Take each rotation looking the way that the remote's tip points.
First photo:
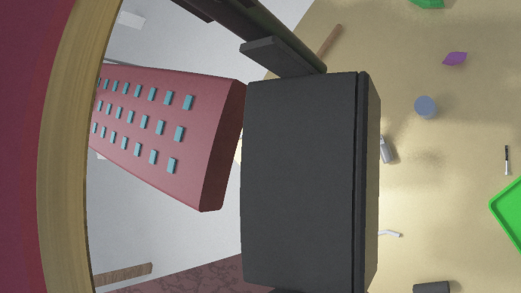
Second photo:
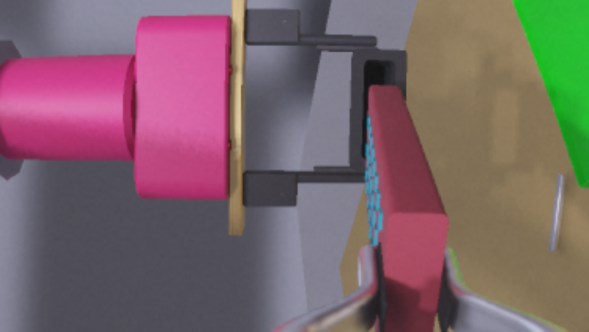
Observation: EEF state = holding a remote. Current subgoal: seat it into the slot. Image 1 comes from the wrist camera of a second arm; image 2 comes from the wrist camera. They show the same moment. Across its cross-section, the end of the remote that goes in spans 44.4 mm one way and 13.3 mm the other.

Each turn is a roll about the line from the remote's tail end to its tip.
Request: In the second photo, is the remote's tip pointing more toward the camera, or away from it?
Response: Away
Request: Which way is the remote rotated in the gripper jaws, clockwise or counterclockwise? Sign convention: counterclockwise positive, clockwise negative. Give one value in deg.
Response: 0
